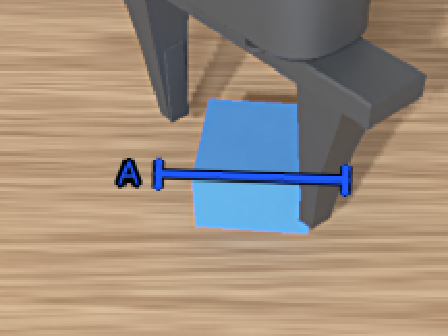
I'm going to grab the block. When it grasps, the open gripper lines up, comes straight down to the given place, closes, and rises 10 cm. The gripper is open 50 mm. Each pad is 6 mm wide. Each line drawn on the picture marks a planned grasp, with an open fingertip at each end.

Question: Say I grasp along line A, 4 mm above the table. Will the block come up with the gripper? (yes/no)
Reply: yes
